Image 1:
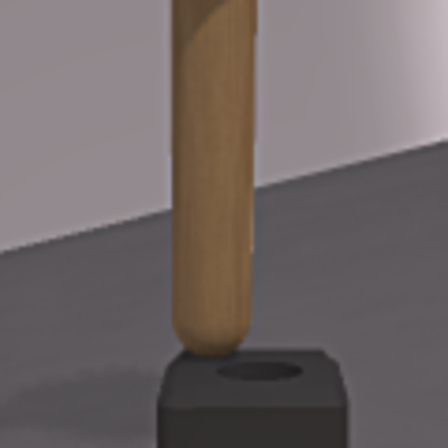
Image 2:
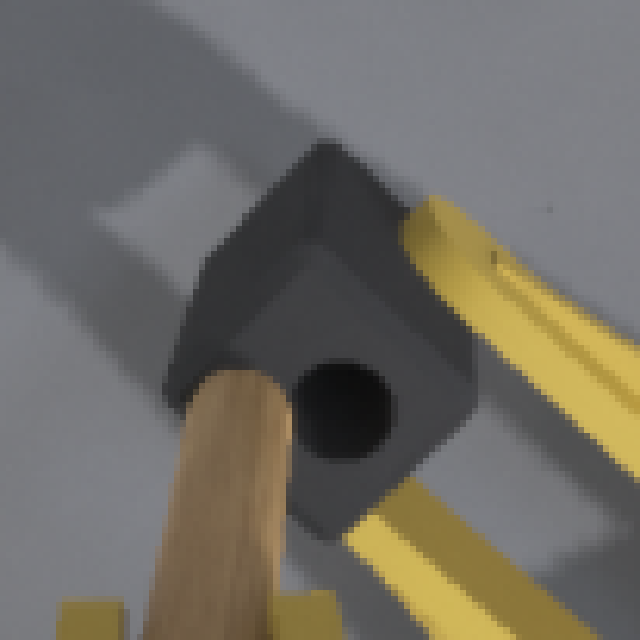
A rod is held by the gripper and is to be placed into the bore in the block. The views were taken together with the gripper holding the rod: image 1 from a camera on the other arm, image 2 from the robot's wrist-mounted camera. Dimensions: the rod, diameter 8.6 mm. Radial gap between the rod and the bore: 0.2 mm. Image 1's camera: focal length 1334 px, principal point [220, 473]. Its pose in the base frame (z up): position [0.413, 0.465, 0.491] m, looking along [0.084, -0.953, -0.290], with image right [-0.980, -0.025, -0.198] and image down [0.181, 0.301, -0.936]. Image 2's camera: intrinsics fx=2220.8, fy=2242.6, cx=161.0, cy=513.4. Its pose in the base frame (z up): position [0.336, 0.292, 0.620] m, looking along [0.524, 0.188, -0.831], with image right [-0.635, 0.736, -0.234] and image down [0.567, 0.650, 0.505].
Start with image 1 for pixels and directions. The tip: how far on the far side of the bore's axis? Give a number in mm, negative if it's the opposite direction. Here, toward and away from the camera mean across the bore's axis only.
6.5
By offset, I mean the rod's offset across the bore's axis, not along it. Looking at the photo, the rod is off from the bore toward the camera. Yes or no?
No
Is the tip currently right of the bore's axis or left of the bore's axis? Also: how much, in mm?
5.1 mm left
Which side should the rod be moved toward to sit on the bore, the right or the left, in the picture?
right
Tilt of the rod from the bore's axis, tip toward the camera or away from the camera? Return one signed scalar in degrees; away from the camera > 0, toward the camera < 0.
1
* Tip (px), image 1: [211, 355]
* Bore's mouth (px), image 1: [260, 370]
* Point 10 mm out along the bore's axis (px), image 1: [260, 273]
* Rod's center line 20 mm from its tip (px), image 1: [212, 164]
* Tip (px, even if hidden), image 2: [241, 403]
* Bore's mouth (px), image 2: [341, 411]
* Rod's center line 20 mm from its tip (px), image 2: [228, 497]
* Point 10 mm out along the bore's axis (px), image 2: [336, 456]
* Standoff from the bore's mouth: 0.2 mm
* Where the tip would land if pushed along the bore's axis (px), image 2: [242, 403]
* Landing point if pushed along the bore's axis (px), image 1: [211, 357]
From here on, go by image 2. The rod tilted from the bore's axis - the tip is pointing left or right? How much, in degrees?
2° left
